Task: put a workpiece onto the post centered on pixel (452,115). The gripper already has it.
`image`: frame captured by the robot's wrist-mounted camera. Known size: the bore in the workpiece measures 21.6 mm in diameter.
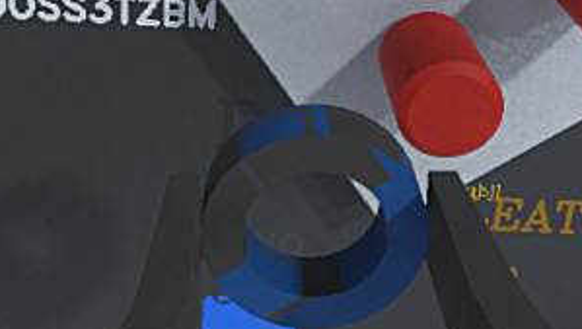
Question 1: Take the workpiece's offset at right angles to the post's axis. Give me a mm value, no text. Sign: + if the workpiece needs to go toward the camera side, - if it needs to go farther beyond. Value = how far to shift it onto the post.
-11.4
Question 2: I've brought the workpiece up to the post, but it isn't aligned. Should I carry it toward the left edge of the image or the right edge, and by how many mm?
The right edge, 27.3 mm
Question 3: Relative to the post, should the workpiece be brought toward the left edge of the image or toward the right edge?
It should be brought toward the right edge.
